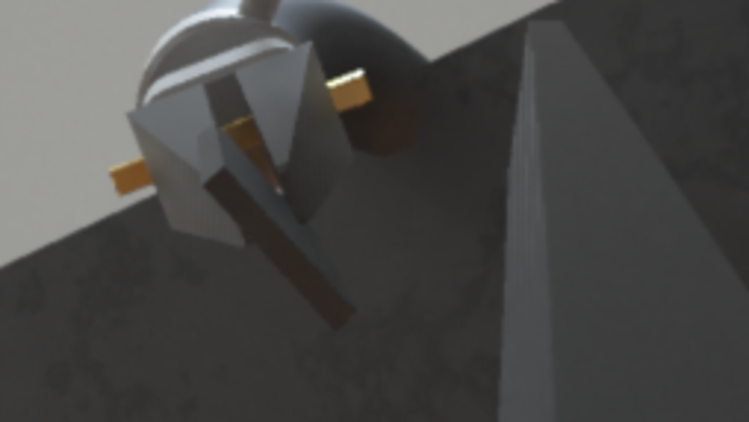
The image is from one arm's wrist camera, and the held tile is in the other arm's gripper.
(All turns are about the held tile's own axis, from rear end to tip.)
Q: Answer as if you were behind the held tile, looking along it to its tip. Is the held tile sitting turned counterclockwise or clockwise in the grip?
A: Clockwise

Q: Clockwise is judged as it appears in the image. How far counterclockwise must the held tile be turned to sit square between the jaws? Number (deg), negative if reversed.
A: -20.6
